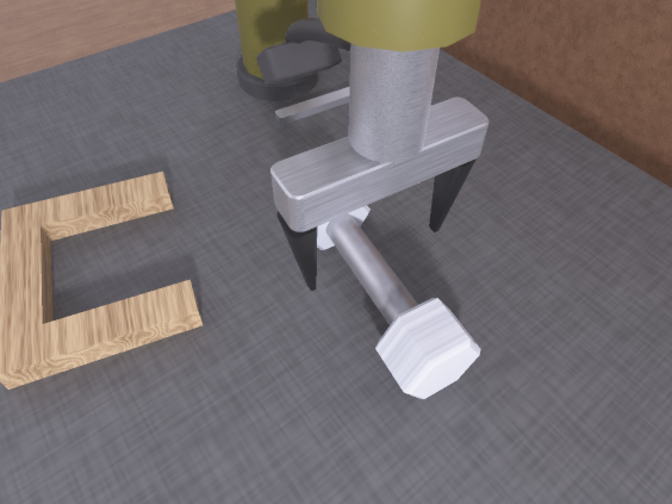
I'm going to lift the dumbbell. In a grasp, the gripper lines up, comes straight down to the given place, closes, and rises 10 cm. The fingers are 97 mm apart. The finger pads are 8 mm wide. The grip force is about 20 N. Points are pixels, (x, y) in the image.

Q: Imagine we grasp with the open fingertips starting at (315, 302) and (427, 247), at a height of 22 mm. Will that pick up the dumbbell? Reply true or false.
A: true
